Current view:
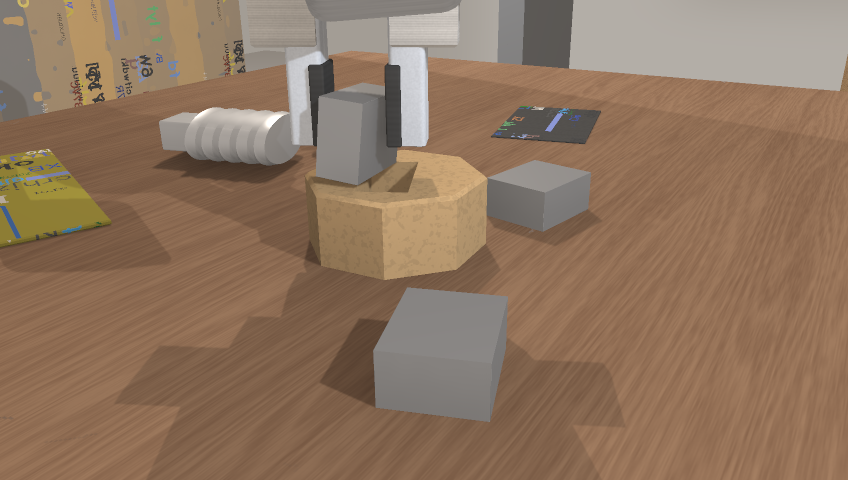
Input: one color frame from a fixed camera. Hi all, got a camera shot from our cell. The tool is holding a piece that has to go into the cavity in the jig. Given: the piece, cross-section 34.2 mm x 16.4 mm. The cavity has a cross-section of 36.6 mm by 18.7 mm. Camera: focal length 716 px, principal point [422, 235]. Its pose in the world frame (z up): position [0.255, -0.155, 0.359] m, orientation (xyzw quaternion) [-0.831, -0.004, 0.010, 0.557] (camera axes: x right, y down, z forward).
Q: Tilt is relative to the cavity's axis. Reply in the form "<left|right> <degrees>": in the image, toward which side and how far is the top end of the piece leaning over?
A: right 6
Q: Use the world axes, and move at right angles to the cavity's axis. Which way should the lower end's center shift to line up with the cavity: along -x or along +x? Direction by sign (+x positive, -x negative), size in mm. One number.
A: 11.3
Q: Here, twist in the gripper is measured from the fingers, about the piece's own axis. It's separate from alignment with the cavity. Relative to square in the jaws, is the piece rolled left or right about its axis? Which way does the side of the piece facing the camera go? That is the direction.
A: left
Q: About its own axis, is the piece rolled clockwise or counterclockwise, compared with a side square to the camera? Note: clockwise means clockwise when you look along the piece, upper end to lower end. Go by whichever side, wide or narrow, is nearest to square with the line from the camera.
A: clockwise
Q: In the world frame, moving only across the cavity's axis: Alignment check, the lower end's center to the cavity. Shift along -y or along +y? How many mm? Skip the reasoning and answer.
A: -y, 3.4 mm
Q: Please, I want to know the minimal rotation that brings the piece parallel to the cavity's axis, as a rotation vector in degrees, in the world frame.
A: [0, -6, 0]
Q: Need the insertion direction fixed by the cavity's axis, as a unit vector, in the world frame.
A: [0.00, 0.00, -1.00]
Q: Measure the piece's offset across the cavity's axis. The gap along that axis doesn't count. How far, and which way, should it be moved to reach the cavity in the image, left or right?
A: 11.0 mm right
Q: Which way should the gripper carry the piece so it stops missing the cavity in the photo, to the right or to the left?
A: It should carry it to the right.
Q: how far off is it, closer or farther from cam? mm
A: farther, 4.5 mm
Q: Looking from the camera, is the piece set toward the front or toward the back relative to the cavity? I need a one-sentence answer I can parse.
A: It is set toward the back.
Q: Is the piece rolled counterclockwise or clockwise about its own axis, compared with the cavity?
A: clockwise
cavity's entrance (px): [388, 175]
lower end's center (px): [357, 169]
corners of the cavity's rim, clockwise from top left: [370, 161], [418, 162], [408, 192], [353, 191]
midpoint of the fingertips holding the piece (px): [361, 141]
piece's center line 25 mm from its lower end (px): [362, 102]
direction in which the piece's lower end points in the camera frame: [-0.09, 0.92, 0.38]
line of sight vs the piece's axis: 73 deg
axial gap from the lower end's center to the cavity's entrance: 1.6 mm
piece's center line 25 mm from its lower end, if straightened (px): [354, 101]
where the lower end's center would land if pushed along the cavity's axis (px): [358, 173]
